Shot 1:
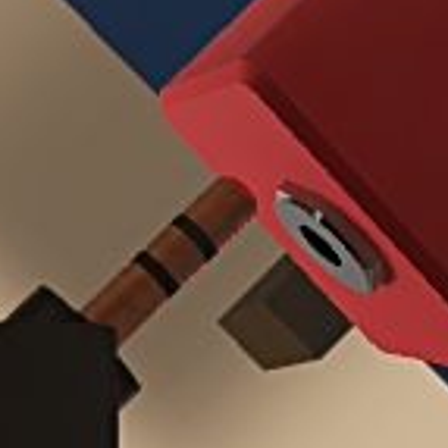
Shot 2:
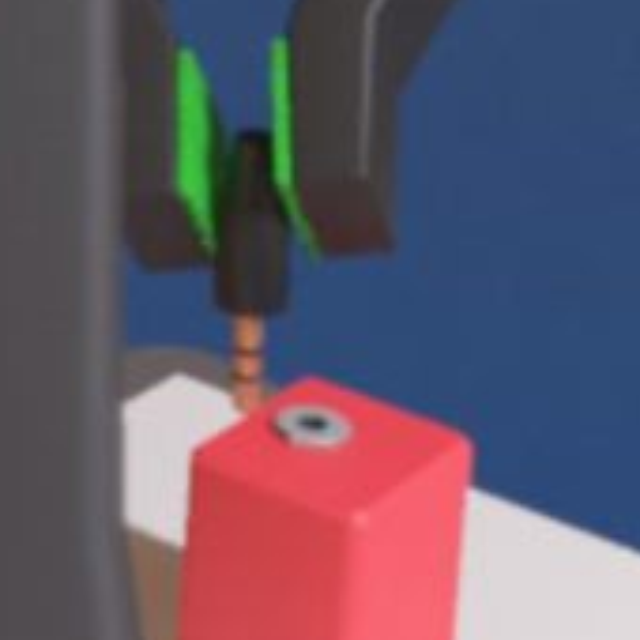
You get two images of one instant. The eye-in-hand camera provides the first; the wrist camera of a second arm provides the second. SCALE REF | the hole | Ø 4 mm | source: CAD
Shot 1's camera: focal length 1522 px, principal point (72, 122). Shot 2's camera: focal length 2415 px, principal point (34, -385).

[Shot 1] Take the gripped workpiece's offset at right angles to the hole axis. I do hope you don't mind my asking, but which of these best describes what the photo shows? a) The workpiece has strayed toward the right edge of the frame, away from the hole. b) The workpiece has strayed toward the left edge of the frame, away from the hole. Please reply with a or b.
b
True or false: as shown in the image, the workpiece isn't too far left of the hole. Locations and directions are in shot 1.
False
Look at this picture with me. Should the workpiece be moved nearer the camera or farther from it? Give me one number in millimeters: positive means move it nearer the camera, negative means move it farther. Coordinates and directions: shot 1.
-6.8 mm
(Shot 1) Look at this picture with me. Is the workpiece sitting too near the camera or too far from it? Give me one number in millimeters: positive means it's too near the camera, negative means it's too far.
+6.8 mm
